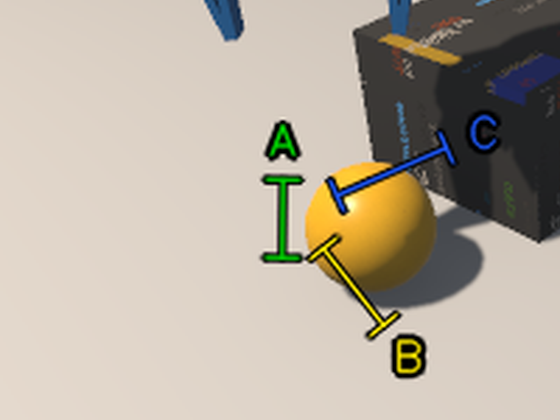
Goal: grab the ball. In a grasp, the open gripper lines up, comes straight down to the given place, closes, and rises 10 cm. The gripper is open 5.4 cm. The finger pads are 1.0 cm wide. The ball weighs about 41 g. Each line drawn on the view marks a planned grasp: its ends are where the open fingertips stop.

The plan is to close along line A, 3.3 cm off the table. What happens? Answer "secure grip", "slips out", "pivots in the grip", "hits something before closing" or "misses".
misses
